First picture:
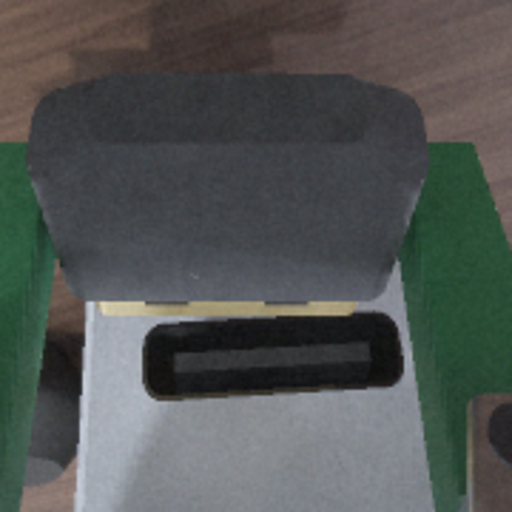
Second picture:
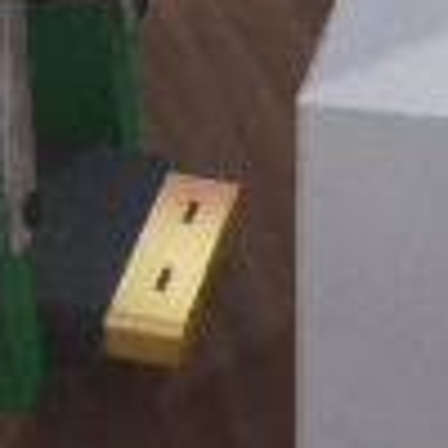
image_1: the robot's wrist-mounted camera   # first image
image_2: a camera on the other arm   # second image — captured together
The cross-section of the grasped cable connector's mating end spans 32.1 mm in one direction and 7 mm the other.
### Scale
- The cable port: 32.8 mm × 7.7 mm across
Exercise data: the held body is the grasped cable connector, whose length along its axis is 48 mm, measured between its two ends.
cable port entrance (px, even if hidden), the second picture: (330, 238)
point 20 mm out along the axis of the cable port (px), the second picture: (179, 224)
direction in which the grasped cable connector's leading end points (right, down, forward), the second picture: [0.98, 0.17, 0.02]
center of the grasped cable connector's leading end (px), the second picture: (212, 272)
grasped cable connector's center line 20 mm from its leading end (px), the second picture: (59, 245)
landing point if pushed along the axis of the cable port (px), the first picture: (226, 331)
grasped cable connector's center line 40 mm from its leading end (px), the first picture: (227, 145)
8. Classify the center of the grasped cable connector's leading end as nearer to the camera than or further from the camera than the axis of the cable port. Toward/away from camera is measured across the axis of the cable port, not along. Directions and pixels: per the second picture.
nearer
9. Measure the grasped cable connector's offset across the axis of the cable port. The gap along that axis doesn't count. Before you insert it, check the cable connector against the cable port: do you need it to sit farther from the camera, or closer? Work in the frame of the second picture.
Farther
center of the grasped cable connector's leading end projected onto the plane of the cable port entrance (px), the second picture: (322, 283)
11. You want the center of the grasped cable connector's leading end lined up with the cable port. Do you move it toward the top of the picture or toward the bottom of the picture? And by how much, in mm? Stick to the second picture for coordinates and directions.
up, 6 mm
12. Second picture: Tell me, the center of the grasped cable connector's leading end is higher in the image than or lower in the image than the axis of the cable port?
lower
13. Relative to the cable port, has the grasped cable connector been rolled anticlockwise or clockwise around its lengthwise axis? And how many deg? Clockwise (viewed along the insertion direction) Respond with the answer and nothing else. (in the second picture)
clockwise, 3°
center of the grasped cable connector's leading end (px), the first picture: (226, 284)
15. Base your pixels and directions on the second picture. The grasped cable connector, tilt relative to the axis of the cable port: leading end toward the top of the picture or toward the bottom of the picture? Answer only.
down
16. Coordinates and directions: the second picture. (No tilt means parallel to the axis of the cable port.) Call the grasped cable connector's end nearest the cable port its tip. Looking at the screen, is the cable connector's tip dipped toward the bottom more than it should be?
Yes
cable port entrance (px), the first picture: (272, 354)
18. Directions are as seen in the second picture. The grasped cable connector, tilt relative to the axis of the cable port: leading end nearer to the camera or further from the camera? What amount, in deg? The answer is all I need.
further, 3°
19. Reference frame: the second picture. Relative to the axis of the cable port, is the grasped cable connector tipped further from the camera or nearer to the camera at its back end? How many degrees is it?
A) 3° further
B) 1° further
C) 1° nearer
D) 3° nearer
D
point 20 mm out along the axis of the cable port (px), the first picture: (277, 287)
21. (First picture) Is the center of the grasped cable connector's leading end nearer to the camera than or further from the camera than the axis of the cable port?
further
